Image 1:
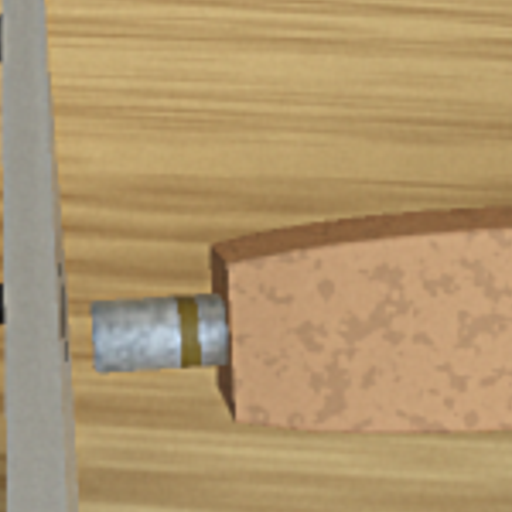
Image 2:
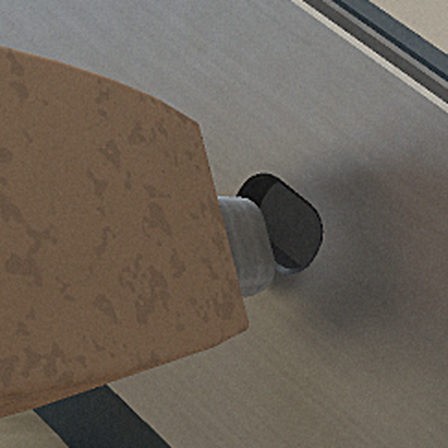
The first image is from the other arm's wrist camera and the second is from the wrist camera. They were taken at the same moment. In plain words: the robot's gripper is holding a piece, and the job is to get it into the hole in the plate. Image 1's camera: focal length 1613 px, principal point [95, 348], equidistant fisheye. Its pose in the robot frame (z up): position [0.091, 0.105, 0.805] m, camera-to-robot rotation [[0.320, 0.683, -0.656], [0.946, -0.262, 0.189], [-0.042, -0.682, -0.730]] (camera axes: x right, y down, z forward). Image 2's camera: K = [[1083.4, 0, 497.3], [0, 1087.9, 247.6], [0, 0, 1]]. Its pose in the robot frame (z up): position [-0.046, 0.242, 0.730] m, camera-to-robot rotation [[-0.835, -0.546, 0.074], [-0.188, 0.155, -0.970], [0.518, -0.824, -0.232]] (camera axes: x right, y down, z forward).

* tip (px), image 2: [246, 247]
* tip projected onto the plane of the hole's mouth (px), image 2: [261, 247]
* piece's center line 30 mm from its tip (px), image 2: [17, 246]

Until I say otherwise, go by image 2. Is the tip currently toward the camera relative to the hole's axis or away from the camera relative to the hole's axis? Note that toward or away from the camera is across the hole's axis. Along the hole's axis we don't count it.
away

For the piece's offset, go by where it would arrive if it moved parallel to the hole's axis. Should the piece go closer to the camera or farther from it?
Closer

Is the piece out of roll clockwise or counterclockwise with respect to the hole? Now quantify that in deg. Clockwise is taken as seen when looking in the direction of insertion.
clockwise, 38°

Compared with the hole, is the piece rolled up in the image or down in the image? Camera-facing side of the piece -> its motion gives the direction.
down
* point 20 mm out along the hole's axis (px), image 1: [267, 301]
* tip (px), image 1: [92, 337]
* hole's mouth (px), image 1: [63, 315]
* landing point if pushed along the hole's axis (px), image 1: [65, 338]
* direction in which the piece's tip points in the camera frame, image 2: [0.41, 0.00, 0.91]

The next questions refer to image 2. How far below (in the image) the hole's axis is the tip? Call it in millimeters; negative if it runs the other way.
+2.6
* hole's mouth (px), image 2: [276, 223]
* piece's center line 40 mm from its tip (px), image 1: [487, 311]
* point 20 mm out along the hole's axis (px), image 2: [146, 218]

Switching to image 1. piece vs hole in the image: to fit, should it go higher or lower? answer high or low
high

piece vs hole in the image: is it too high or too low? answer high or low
low
